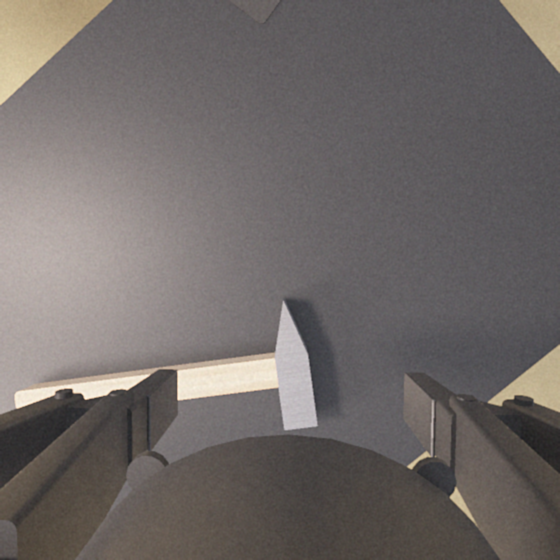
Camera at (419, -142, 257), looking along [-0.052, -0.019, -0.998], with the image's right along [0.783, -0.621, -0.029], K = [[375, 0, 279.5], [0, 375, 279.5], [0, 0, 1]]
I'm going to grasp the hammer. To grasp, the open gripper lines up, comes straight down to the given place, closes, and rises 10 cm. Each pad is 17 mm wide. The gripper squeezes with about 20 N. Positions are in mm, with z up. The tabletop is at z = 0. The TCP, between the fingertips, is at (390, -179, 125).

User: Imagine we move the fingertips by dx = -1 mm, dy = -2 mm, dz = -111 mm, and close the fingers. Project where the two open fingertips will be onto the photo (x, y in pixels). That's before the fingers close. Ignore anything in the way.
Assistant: (229, 336) and (353, 338)

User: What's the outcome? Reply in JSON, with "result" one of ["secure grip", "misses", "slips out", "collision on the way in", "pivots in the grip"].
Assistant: {"result": "secure grip"}
